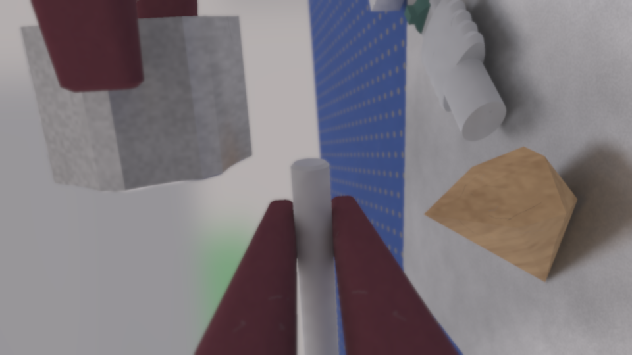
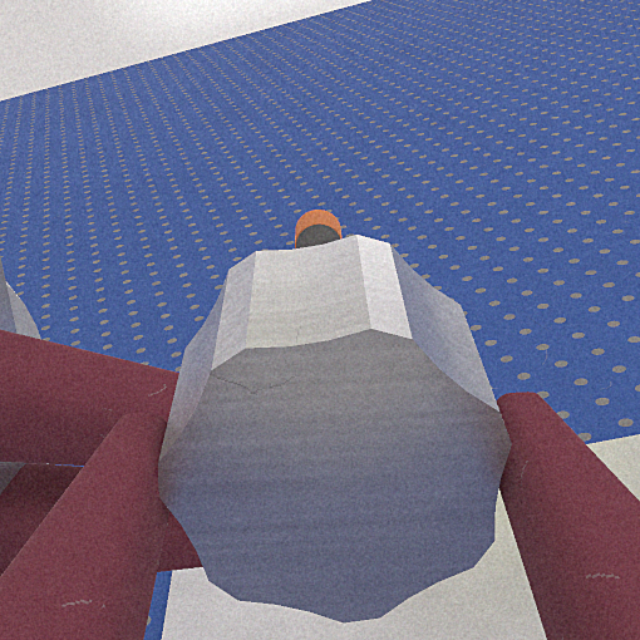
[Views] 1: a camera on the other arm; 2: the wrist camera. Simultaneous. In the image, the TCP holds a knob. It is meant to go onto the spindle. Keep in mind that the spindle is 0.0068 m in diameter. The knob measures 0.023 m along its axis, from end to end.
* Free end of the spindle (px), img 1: (309, 162)
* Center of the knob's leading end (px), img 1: (157, 162)
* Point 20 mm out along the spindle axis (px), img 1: (302, 42)
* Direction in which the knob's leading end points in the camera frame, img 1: [0.06, 0.96, 0.29]
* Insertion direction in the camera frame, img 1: [0.06, 0.96, 0.29]
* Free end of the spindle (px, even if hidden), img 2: (333, 544)
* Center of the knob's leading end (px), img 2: (329, 368)
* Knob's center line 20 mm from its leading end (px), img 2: (335, 467)
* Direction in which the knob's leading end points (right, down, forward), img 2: [-0.01, -0.44, 0.90]
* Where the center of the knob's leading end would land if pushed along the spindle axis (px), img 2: (329, 362)
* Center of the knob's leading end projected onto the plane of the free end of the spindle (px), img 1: (158, 170)
